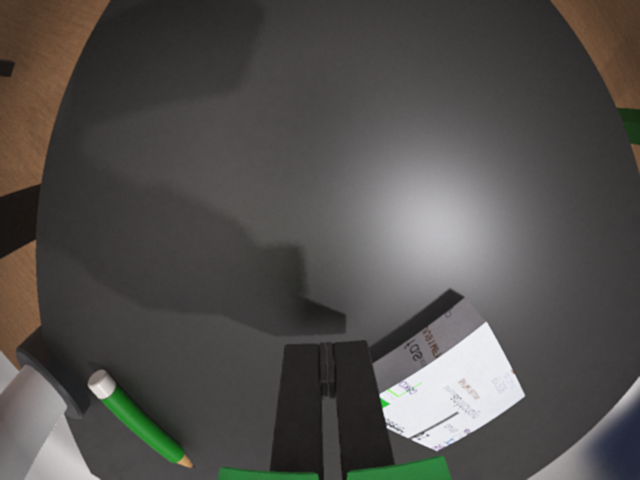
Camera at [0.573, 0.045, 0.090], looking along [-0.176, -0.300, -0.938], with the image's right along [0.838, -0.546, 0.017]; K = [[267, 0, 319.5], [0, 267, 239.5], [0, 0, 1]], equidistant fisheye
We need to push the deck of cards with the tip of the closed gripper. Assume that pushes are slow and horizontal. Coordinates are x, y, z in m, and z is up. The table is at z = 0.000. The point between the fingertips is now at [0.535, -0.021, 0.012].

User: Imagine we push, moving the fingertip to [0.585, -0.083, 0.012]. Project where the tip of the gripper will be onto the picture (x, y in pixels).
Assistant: [473, 370]

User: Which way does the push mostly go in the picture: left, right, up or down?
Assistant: right

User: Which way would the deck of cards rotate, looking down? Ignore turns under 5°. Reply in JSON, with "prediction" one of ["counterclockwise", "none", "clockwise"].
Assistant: {"prediction": "clockwise"}

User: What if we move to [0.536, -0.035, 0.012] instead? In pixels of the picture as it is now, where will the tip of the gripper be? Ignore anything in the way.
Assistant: [347, 369]

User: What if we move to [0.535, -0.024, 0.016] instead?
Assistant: [330, 361]
